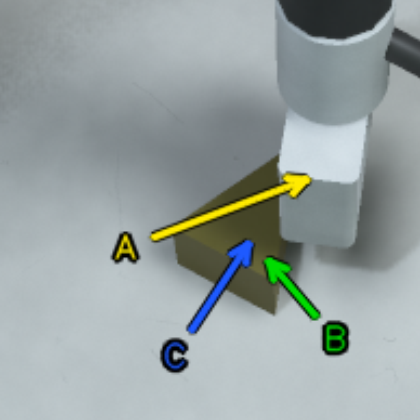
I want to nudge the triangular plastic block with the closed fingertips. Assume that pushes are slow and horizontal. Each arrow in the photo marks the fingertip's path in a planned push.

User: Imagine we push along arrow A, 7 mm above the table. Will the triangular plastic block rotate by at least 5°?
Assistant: Yes
